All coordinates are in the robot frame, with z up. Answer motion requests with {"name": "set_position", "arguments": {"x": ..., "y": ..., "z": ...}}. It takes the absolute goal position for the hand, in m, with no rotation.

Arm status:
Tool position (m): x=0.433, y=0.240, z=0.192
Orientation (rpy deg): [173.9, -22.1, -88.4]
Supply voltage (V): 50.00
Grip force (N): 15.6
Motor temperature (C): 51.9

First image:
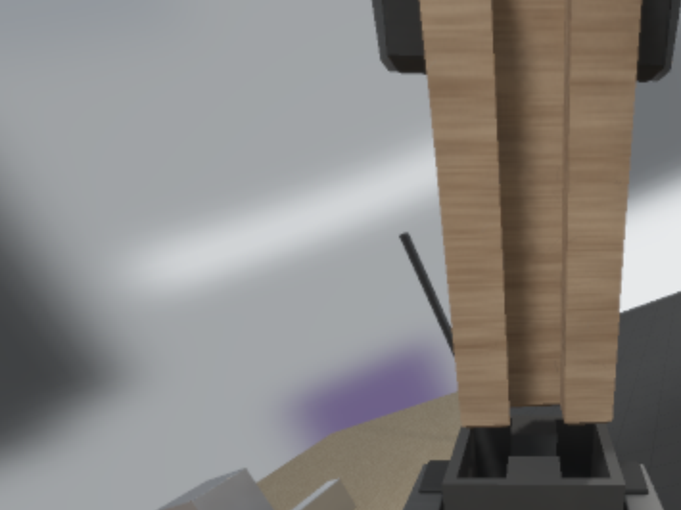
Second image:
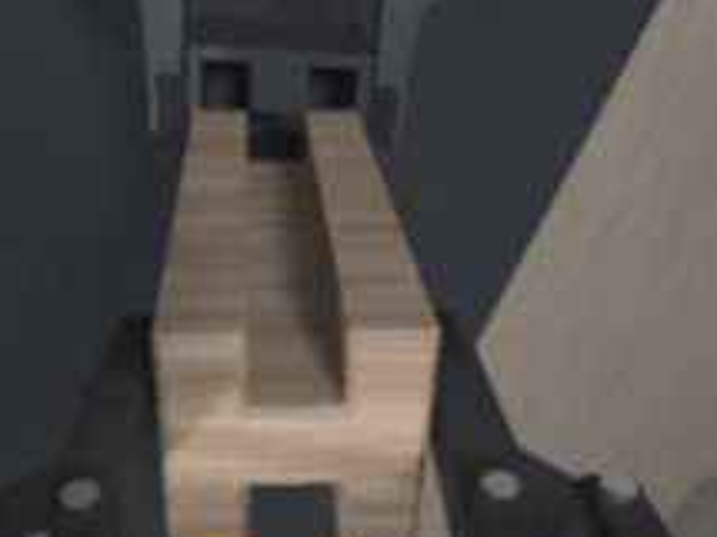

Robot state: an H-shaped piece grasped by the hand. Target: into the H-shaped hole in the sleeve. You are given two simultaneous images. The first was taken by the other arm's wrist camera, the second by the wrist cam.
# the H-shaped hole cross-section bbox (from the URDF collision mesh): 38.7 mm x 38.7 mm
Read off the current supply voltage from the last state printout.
50.00 V

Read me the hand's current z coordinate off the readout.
0.192

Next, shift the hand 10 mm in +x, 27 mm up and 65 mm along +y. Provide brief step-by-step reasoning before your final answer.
Now at x=0.433, y=0.240, z=0.192
Move by x=0.010, y=0.065, z=0.027
x: 0.433 + 0.010 = 0.443
y: 0.240 + 0.065 = 0.305
z: 0.192 + 0.027 = 0.219
So: {"name": "set_position", "arguments": {"x": 0.443, "y": 0.305, "z": 0.219}}
